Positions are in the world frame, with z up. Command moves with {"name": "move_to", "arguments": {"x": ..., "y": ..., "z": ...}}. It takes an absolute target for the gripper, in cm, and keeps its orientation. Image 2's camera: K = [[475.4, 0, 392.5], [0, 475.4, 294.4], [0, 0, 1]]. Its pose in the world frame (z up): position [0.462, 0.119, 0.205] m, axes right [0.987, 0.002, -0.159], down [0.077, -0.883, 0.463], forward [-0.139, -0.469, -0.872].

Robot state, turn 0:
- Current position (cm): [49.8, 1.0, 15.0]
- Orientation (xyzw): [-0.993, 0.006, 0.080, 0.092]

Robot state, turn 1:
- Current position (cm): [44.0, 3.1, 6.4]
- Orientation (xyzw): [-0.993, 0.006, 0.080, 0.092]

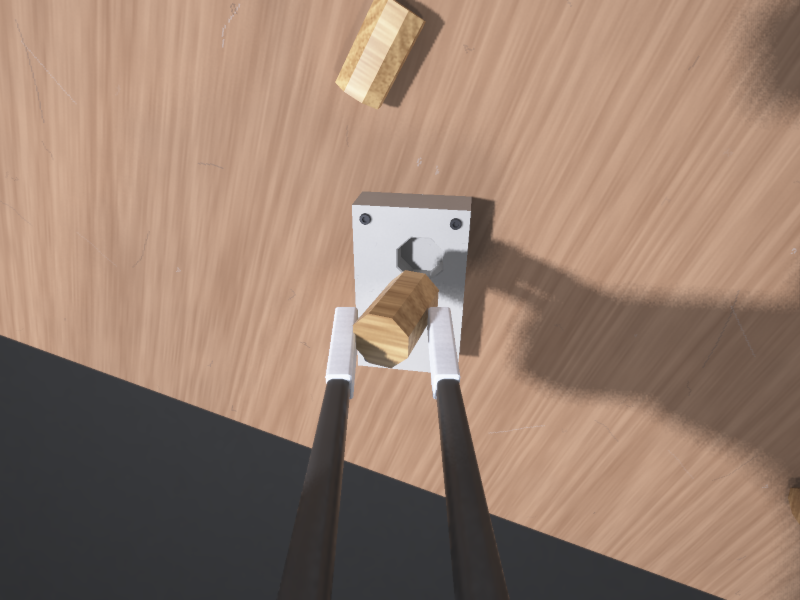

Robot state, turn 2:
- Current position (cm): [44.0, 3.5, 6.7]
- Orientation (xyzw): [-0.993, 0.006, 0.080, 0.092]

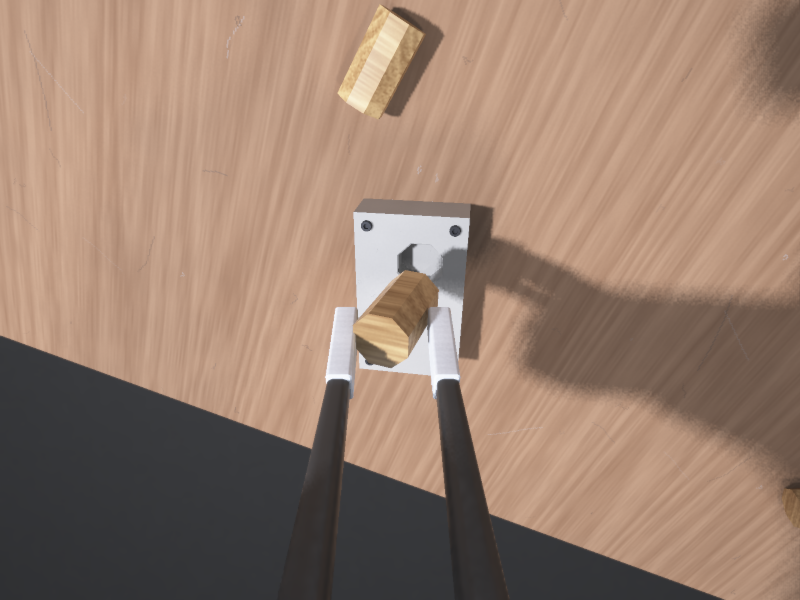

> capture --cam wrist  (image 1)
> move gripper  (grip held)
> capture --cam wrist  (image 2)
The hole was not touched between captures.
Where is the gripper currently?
[44.0, 3.5, 6.7]
